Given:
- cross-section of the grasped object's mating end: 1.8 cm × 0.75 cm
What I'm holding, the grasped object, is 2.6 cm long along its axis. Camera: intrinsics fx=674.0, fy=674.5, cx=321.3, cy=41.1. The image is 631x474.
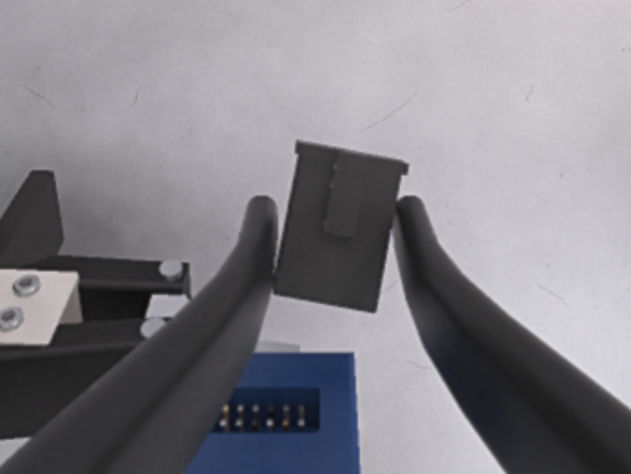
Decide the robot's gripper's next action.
Swing the grasped object's rear end 13.0° to the left and 30.8° nearer to the camera, pivoting on its leading end. Shift the grasped object 10.5 mm to the left and 12.8 mm nearer to the camera. Then push it straight in.

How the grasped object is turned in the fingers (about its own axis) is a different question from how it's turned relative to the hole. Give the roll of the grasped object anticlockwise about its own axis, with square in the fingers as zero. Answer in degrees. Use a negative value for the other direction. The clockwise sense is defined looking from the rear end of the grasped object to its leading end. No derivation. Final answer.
+3.2

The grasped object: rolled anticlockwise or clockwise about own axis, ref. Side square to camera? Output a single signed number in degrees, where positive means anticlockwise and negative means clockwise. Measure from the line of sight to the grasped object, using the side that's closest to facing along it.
+6.3

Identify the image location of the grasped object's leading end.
(323, 298)

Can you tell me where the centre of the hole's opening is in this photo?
(262, 409)

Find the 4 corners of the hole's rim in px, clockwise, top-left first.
(208, 386), (320, 386), (320, 433), (200, 433)

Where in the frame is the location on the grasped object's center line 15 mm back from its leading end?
(339, 211)

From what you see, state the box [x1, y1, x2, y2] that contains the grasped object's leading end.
[271, 282, 377, 314]

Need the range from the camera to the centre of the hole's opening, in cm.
12.4 cm

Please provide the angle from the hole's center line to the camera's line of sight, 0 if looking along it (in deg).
35.6

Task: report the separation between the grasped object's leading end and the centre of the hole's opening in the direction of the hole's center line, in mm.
10.1

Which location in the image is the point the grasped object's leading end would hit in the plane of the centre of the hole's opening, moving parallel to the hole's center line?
(322, 339)
